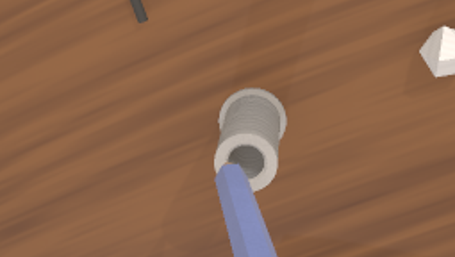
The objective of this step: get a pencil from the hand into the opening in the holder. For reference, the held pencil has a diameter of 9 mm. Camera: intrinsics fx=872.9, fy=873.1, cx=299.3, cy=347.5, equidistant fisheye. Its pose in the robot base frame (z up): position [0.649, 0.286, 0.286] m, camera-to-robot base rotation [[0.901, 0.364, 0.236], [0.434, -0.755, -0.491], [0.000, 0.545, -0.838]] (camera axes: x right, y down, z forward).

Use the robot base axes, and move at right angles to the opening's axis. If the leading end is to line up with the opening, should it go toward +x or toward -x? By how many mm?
5.8 mm +x
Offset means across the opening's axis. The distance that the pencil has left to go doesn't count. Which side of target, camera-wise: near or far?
Near.
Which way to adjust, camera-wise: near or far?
Far.
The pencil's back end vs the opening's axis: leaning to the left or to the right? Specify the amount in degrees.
8° right
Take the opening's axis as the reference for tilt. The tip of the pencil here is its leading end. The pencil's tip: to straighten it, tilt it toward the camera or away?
Toward, by 7°.
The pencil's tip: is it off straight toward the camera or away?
Away, by 7°.
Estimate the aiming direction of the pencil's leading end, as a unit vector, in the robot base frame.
[-0.11, -0.15, -0.98]
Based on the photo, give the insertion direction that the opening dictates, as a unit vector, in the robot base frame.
[0.00, 0.00, -1.00]
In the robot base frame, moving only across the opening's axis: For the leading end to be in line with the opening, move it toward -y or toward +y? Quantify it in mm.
0.3 mm +y
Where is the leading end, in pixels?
(226, 162)
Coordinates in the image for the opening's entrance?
(245, 163)
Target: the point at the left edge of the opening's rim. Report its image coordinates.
(227, 160)
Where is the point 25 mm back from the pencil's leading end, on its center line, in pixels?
(234, 187)
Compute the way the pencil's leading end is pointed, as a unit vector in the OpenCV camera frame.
[-0.16, -0.46, 0.87]
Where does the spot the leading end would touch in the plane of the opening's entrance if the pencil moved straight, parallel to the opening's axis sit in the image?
(227, 156)
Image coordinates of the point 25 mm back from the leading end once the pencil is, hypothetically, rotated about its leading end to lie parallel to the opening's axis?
(219, 196)
